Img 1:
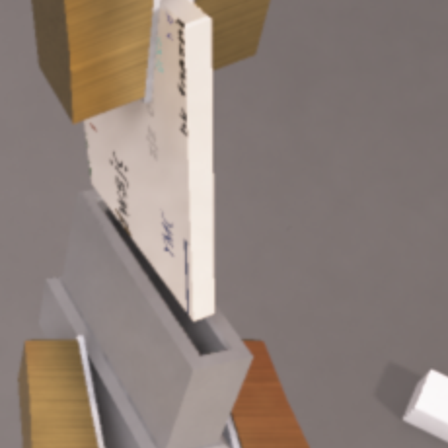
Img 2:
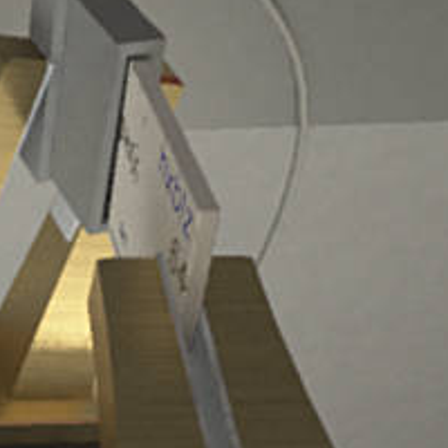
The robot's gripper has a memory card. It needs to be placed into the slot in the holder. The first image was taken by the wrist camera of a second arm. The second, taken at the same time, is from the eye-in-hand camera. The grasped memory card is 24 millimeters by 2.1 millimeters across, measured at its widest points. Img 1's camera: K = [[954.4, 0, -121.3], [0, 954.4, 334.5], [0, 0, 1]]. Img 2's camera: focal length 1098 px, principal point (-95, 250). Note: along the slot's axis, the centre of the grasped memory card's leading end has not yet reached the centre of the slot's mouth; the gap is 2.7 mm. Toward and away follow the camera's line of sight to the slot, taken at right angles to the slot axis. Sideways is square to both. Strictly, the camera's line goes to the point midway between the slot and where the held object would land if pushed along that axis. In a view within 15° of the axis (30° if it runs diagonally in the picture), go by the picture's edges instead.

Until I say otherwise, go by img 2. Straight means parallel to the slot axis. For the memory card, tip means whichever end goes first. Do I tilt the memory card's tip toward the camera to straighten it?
Yes.

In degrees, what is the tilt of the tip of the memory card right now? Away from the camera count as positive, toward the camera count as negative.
+11°

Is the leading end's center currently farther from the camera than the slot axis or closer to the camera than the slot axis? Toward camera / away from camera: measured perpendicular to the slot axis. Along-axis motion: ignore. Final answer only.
closer

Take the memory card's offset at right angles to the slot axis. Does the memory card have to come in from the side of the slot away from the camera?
No

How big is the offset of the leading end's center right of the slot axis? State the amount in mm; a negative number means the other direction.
-0.4

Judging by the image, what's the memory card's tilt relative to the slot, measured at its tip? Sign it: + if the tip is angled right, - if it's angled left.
9°
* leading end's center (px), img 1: (147, 244)
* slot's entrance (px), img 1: (157, 267)
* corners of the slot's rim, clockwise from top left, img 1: (97, 199), (120, 194), (227, 347), (201, 353)
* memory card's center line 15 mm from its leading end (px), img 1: (139, 128)
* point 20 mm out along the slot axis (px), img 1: (201, 106)
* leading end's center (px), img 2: (126, 149)
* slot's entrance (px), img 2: (125, 142)
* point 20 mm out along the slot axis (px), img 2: (199, 238)
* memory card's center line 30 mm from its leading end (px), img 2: (185, 300)
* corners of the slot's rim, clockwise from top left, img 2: (129, 56), (150, 53), (122, 219), (102, 222)
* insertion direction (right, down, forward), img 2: [-0.27, -0.61, 0.75]
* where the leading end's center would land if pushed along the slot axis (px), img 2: (117, 137)
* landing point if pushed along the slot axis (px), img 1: (142, 263)

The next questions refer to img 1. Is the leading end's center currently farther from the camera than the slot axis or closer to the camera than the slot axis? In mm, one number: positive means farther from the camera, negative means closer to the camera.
0.0
